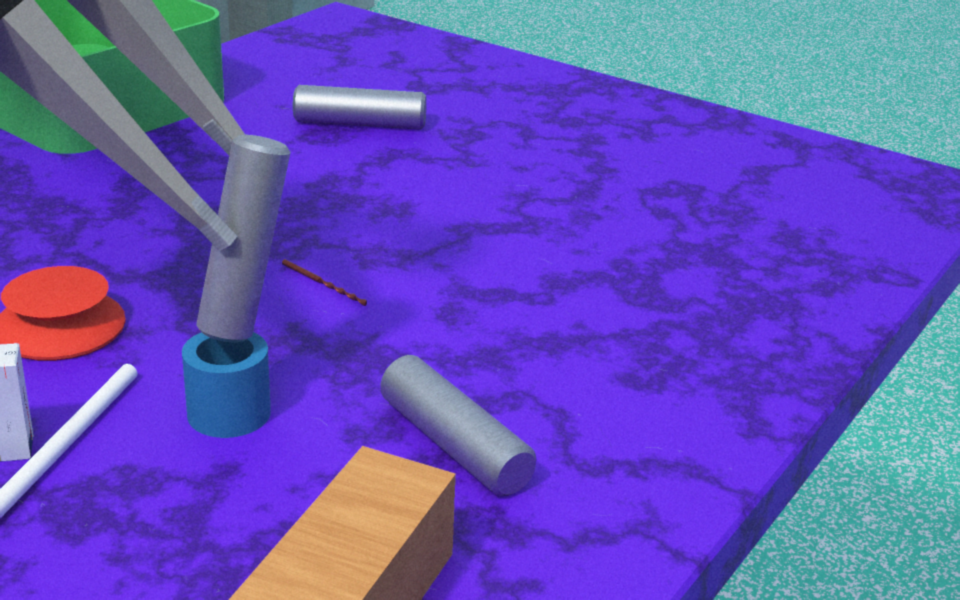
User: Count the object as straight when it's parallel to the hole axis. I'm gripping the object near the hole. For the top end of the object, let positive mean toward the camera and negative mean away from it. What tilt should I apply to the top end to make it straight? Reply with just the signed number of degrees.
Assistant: 11.8

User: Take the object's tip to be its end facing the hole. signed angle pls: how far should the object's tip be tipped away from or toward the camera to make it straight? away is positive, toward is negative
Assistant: +11.8°

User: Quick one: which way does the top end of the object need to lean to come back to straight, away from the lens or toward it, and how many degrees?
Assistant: Toward the lens, 11.8°

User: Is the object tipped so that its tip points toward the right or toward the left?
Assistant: Its tip points toward the left.

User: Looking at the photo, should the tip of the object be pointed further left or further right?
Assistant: It should be pointed further right.

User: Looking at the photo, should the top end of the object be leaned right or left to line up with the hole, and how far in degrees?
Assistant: Left, 14.0°
